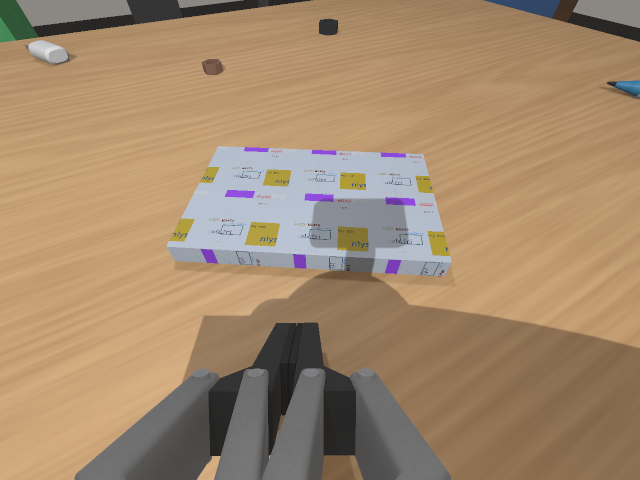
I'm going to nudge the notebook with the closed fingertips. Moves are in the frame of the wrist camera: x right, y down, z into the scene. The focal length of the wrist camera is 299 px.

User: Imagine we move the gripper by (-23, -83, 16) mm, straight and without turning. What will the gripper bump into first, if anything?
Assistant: Nothing
